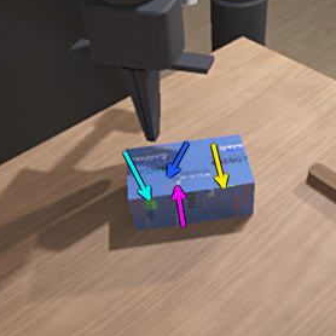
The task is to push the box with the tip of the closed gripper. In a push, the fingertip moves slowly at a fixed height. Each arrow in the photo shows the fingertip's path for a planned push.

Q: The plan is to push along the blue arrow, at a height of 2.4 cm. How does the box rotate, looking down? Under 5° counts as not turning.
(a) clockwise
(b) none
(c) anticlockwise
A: c

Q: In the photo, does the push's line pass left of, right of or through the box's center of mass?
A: Left of it

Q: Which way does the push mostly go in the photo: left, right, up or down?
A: down
